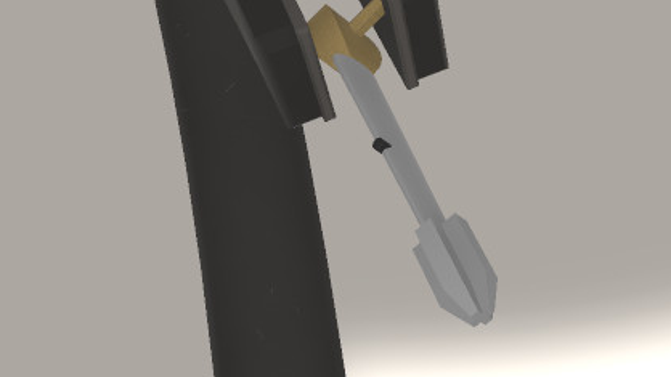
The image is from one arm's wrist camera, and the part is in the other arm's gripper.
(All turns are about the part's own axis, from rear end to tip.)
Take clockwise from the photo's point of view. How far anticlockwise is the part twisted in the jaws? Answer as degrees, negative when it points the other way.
29.8
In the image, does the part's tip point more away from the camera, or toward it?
Toward
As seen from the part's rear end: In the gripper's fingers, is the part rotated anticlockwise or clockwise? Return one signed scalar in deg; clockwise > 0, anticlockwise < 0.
29.8
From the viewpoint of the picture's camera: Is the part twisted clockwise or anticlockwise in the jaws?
Anticlockwise
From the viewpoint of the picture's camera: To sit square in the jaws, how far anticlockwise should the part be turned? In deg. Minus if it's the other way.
-29.8
